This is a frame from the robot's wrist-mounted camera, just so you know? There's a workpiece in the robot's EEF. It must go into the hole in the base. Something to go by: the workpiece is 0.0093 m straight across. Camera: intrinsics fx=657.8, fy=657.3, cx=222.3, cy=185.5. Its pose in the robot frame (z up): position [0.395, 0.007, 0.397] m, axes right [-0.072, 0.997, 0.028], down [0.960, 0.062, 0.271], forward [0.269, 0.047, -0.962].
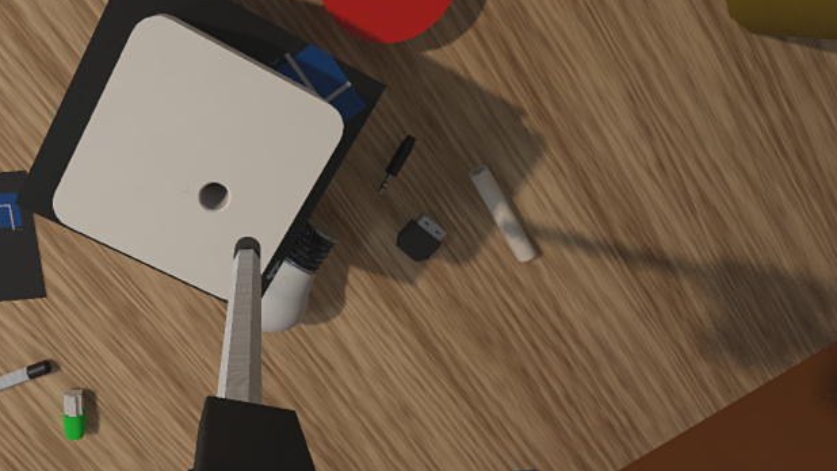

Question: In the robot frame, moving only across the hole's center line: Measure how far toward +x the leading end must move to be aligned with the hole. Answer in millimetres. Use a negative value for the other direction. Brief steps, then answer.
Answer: Move to the right ≈ -9.8 mm, along [-0.19, 0.98, 0.00]
Move away from the viewer ≈ -13.1 mm, along [0.98, 0.19, 0.00]
x: -9.8 × -0.19 + -13.1 × 0.98 = -11.0 mm
=> -11.0
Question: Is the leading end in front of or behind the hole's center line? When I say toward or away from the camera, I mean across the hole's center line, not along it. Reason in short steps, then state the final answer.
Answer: Leading end at (247, 248), hole at (214, 197)
Gap along the axis ≈ 23.9 mm
Pushed straight in, it lands at (243, 226)
Its miss has a component of 32.2 px away from the viewer
Scale that way ≈ 2.45 px/mm
Offset = 32.2 / 2.45 = 13.1 mm
=> Behind
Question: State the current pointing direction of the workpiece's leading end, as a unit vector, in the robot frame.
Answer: [0.06, 0.09, -0.99]
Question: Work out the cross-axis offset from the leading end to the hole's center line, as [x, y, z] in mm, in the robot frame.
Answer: [-11.0, -12.1, 0.0]
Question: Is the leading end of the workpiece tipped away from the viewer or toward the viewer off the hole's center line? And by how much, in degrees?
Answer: Away, 4°
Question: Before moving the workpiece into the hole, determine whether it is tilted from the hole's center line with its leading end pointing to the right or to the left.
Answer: Right
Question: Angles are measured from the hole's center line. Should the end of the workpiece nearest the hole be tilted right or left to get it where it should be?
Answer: left
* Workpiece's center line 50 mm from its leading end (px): (244, 302)
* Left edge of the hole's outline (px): (200, 198)
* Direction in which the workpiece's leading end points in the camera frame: [0.05, -0.21, 0.98]
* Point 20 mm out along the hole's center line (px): (215, 213)
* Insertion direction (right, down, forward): [-0.03, -0.27, 0.96]
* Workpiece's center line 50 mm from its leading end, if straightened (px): (259, 312)
